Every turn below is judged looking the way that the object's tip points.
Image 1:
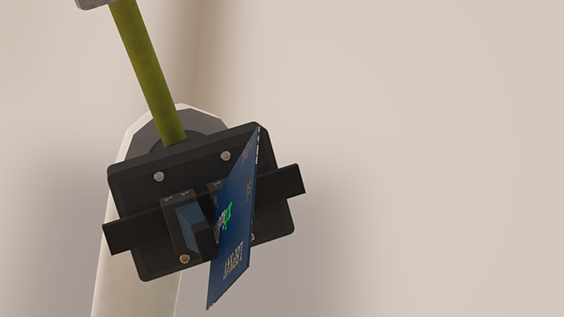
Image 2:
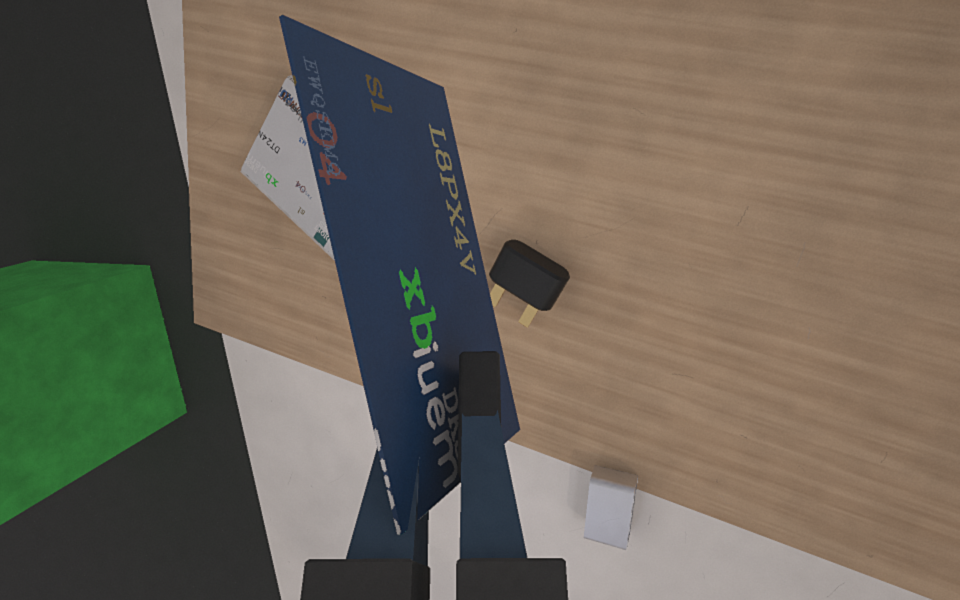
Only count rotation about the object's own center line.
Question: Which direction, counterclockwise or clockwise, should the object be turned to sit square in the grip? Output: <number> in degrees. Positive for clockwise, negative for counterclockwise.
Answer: 24
